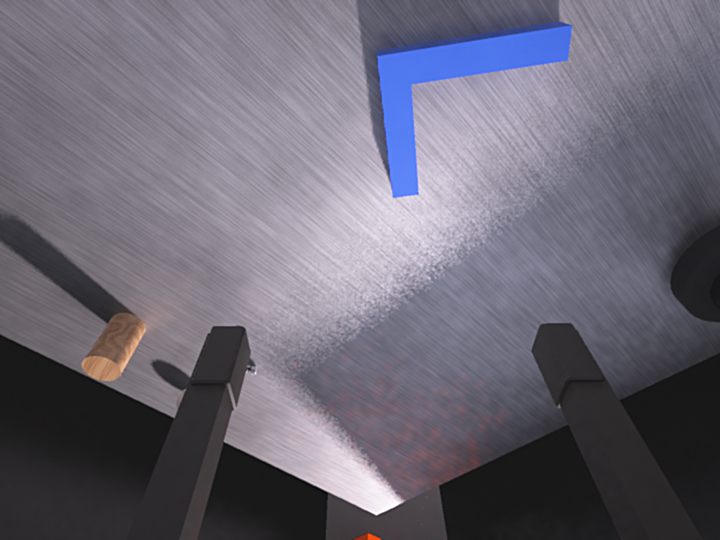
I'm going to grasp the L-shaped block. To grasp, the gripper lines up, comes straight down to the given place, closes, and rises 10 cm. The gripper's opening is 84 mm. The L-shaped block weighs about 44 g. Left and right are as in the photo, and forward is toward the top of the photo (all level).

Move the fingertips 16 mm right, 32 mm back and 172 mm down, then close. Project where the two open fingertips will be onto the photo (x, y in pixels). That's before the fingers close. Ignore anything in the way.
(333, 187) and (459, 186)

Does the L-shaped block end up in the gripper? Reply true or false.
true

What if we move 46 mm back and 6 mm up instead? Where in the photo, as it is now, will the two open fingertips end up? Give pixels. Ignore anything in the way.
(265, 448) and (508, 446)

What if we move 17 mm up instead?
(235, 388) and (556, 385)

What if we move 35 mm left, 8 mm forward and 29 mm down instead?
(158, 261) and (407, 260)
